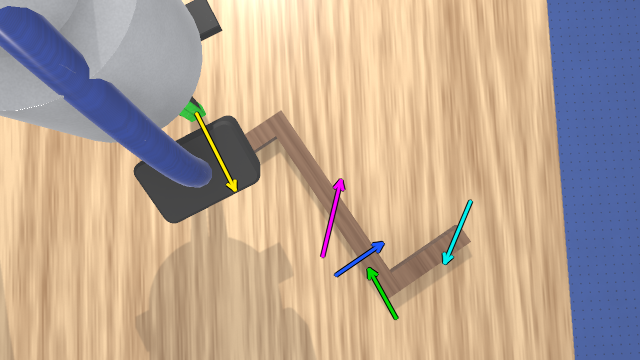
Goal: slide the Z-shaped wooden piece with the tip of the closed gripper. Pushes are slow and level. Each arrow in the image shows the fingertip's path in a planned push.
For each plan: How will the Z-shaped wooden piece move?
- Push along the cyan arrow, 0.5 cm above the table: It slides, and turns clockwise by about 15° (seen from above).
